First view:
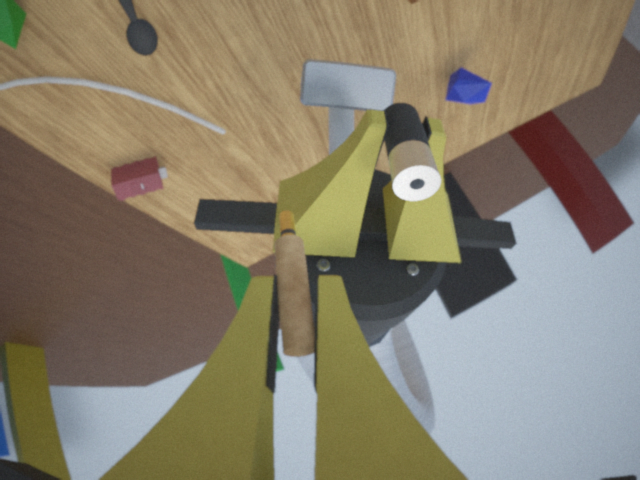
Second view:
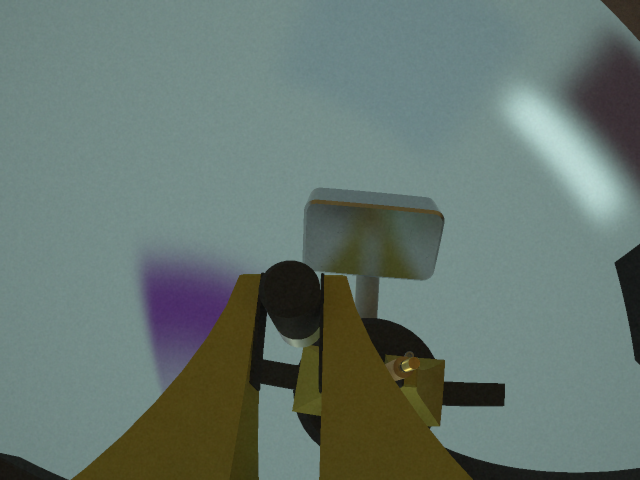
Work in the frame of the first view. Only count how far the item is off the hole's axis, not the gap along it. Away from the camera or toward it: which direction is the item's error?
Away from the camera.

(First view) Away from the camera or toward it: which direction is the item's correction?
Toward the camera.

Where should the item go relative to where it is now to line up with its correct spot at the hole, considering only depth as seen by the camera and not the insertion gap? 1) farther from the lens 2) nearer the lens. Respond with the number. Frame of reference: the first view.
2

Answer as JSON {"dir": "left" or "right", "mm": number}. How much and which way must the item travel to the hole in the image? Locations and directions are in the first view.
{"dir": "right", "mm": 31.4}

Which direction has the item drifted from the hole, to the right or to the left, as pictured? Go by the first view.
It has drifted to the left.

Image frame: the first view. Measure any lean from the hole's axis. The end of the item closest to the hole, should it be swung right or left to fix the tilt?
It should be swung right.

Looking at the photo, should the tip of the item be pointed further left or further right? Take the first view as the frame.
It should be pointed further right.

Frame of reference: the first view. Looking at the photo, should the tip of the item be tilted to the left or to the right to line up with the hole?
To the right.
